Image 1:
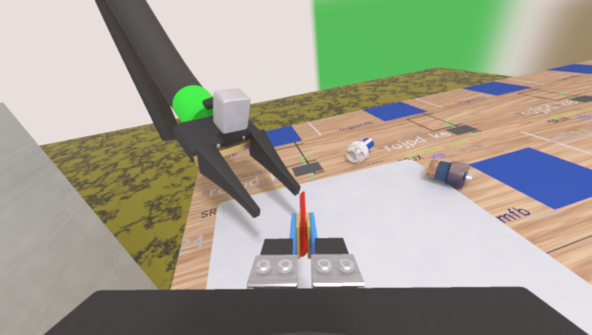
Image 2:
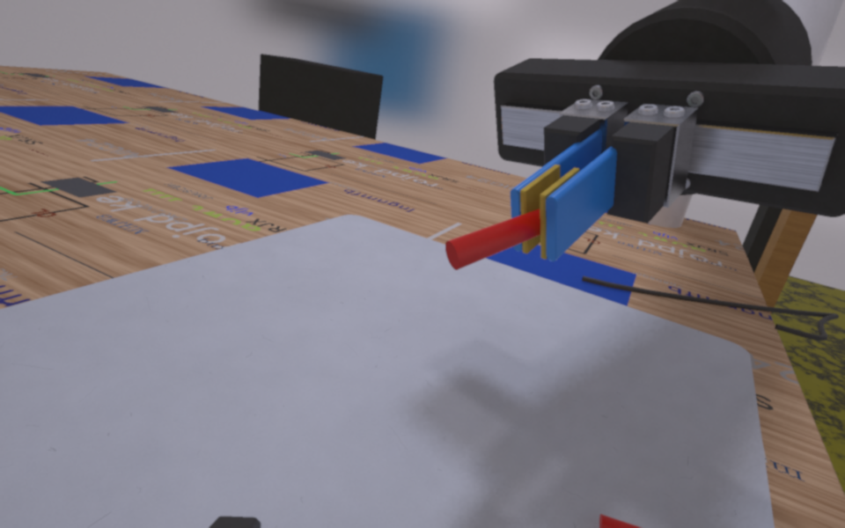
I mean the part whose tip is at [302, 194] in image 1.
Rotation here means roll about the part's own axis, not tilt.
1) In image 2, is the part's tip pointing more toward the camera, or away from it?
Toward

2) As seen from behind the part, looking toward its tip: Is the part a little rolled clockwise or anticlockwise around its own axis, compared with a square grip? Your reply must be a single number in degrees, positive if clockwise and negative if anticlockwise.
28
